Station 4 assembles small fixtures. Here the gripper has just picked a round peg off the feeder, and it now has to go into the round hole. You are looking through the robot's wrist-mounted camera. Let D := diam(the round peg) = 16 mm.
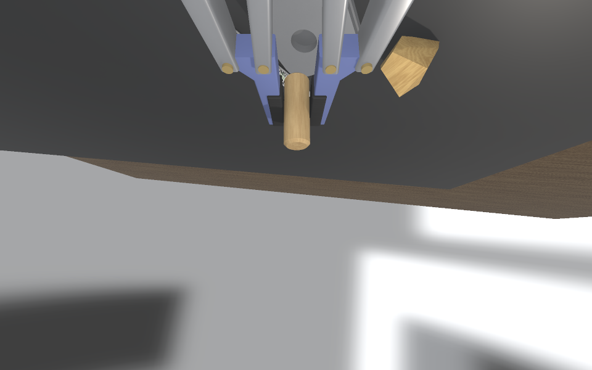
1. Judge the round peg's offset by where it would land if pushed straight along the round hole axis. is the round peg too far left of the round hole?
yes

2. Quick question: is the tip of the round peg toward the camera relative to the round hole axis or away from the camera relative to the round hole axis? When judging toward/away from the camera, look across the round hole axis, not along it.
toward

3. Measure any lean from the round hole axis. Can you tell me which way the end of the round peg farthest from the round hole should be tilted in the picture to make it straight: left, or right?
Left

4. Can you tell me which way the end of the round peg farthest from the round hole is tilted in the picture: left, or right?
Right
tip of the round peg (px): [296, 79]
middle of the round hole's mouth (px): [303, 41]
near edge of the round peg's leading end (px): [297, 72]
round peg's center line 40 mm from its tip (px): [296, 137]
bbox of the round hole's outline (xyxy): [290, 29, 317, 52]
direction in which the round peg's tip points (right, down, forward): [0.00, -0.98, 0.21]
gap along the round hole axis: 32.8 mm
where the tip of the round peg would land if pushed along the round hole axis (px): [302, 37]
